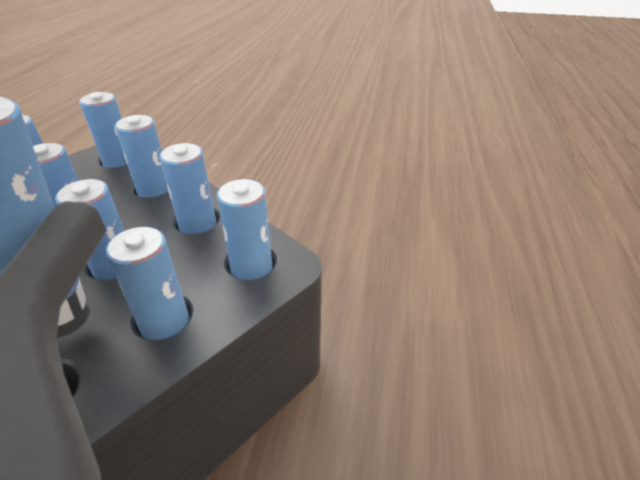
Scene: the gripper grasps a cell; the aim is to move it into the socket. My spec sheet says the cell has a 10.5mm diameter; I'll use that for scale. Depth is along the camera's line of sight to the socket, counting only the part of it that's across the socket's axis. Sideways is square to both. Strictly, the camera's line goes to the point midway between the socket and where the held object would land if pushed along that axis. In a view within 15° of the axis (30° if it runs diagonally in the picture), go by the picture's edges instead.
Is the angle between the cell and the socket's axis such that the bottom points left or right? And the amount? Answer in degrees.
5° left

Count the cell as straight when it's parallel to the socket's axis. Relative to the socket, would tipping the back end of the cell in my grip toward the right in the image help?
No

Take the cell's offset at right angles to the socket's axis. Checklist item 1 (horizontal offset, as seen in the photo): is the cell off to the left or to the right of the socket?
Right

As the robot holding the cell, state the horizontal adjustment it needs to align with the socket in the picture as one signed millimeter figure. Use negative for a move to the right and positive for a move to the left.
+8.9 mm

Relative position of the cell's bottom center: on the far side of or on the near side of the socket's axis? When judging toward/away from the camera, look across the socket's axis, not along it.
Far side

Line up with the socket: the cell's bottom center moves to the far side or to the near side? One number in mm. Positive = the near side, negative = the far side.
8.5

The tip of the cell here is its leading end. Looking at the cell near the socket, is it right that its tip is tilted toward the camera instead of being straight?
No

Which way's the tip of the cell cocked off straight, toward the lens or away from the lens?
Away

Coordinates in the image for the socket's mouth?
x=43, y=389

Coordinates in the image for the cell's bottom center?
x=60, y=317

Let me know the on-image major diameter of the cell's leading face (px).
60

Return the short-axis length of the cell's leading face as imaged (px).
37

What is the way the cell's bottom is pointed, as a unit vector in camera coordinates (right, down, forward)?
[-0.14, 0.75, 0.65]

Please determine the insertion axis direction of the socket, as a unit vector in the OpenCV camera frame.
[-0.01, 0.76, 0.65]

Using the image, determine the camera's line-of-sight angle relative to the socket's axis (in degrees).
42

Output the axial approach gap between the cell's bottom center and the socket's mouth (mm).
5.6

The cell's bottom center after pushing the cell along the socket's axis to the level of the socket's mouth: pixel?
x=71, y=334

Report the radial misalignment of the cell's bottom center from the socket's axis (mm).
12.3
